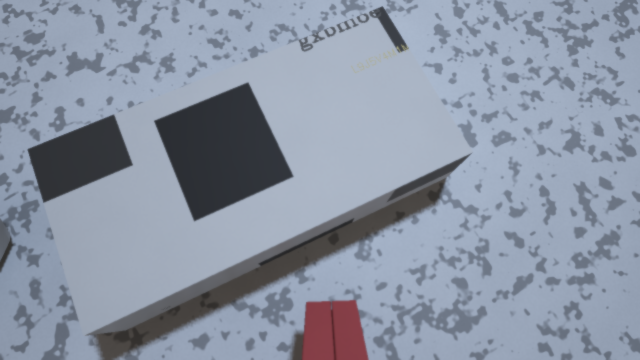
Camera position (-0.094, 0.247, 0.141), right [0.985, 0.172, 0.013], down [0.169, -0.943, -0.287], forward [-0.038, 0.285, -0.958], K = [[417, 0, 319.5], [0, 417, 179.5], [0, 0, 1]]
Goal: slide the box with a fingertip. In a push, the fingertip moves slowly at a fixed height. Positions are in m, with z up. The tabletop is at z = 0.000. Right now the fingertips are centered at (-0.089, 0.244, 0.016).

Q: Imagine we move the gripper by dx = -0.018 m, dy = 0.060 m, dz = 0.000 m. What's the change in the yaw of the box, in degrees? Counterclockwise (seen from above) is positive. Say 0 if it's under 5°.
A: 32

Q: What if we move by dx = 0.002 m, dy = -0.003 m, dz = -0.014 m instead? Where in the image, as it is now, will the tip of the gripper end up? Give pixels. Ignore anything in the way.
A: (333, 325)

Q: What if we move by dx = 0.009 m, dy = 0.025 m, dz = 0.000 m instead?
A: (375, 236)
